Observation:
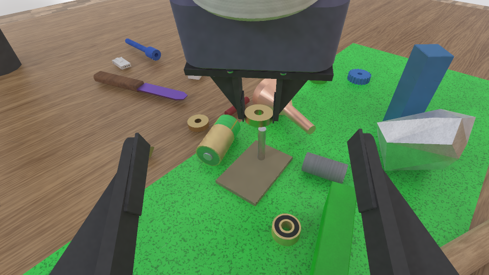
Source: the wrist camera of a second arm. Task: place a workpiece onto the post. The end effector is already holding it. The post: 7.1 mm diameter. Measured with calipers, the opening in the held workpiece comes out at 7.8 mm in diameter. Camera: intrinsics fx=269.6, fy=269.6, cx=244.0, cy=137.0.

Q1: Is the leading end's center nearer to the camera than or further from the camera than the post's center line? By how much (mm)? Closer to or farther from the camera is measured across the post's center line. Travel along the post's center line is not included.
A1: nearer, 2.3 mm

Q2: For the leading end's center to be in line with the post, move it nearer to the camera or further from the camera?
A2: further

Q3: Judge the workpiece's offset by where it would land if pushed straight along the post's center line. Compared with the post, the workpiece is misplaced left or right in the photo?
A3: Left

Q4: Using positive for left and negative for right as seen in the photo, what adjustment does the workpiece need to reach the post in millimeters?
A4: -3.4 mm
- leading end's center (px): x=258, y=118
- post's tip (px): x=262, y=128
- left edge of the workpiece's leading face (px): x=244, y=118
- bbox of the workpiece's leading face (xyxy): [244, 110, 272, 127]
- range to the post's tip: 23.7 cm
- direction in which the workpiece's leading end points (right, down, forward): [0.00, 0.76, 0.65]
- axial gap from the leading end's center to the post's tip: 12.7 mm
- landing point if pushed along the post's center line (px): x=258, y=130
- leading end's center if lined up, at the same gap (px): x=262, y=117
